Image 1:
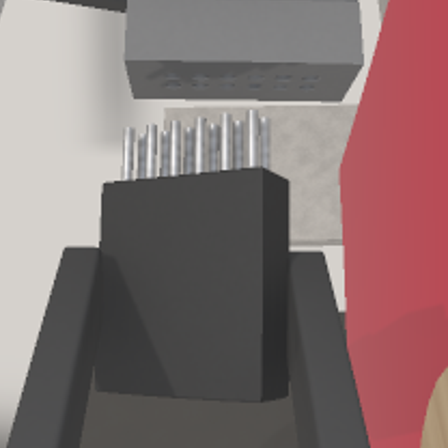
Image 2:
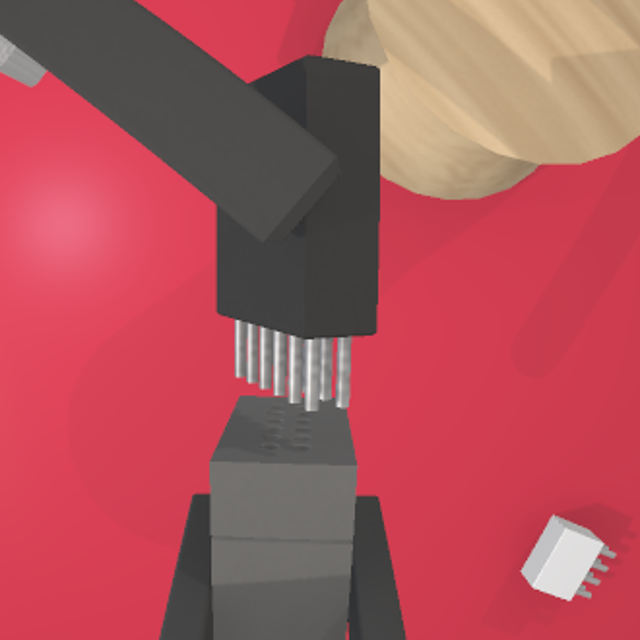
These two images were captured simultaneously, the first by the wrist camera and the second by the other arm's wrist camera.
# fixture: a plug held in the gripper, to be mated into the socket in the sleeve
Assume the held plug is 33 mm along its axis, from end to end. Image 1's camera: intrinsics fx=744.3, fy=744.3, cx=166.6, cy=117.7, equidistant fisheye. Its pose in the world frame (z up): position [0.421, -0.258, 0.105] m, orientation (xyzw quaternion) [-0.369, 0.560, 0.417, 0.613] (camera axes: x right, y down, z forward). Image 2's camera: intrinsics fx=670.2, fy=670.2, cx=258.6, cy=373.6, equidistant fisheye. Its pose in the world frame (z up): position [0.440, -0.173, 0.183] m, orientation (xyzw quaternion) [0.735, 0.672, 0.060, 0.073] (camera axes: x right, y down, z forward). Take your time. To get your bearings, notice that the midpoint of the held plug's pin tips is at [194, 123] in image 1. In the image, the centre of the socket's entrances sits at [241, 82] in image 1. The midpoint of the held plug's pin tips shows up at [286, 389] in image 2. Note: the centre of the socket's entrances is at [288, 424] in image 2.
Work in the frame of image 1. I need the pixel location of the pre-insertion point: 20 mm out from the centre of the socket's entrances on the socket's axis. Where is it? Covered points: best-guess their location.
[241, 238]

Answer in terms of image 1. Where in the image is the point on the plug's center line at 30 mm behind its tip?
[190, 367]

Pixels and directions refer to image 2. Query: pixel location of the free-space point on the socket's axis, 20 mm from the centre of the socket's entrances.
[291, 256]

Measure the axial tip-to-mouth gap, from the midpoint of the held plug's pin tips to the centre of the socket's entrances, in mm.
6 mm

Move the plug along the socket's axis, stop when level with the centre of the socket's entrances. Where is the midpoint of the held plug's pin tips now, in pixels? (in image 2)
[285, 438]

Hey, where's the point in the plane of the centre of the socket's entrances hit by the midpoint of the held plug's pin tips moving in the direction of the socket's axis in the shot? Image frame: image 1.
[195, 81]

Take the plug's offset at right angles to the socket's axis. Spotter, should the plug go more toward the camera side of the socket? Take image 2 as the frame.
No

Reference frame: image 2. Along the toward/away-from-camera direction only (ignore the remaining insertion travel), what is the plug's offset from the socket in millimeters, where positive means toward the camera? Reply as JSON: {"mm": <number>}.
{"mm": 6}

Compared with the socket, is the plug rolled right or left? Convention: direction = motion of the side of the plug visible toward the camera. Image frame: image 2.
Right

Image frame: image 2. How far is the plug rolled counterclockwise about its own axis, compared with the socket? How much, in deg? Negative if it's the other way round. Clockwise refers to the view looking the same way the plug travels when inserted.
29

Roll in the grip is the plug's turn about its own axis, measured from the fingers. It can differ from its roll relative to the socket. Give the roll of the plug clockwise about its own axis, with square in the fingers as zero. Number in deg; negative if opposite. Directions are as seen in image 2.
-29
